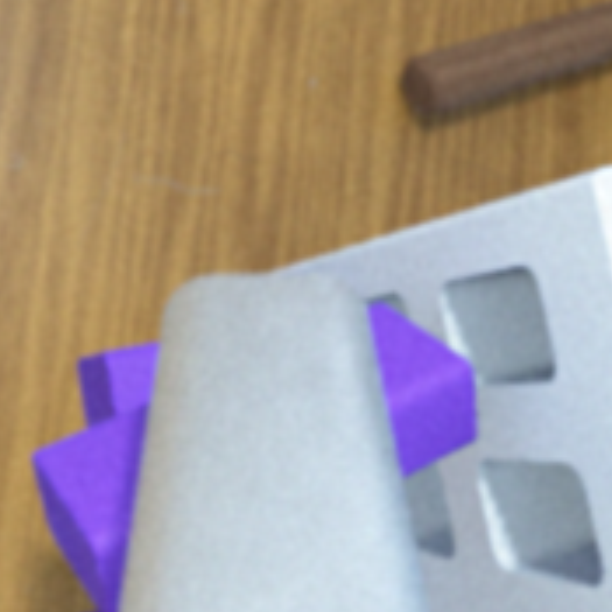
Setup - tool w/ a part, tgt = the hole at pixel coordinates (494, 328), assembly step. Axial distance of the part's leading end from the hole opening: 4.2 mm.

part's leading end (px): [426, 368]
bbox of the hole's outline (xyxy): [437, 262, 561, 388]
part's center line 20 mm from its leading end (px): [244, 454]
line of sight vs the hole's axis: 55 degrees
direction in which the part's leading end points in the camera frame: [0.86, -0.30, 0.41]
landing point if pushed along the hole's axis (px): [462, 361]
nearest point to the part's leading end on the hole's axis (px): [456, 336]
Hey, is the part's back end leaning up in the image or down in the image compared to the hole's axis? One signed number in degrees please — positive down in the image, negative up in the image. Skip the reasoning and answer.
12
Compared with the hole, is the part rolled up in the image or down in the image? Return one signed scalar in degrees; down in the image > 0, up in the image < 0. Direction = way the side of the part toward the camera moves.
31
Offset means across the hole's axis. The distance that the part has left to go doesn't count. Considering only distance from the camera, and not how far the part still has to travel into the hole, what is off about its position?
It is too far from the camera
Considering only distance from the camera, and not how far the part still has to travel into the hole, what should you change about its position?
Move it closer to the camera
